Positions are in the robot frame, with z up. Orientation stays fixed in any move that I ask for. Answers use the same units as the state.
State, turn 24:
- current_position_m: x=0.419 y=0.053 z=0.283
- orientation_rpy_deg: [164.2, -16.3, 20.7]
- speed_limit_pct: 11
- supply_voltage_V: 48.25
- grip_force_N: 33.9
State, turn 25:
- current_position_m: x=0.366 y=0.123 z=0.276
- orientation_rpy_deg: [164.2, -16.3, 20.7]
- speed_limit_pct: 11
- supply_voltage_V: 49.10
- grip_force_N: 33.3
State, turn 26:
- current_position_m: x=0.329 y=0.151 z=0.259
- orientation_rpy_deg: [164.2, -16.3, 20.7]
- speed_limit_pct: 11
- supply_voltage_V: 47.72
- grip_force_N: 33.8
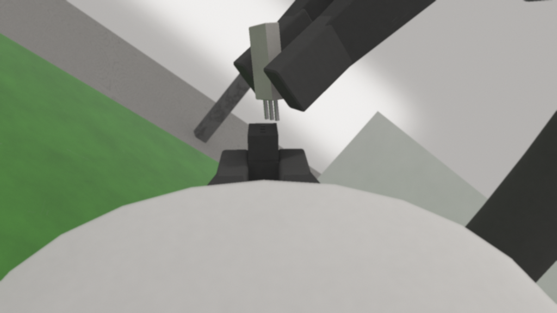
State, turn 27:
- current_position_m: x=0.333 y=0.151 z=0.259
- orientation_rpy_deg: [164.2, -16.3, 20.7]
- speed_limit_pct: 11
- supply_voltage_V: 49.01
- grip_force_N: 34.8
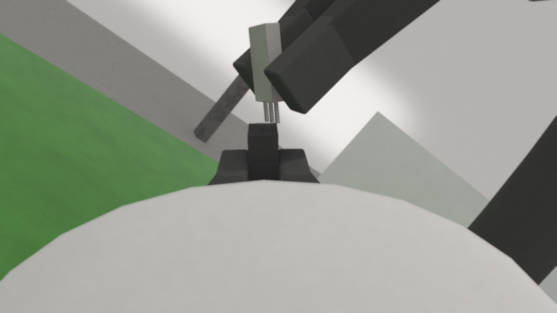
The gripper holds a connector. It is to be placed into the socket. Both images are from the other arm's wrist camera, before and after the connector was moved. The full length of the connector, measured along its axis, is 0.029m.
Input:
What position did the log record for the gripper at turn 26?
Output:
x=0.329 y=0.151 z=0.259
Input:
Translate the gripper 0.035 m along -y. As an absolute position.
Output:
x=0.333 y=0.116 z=0.259
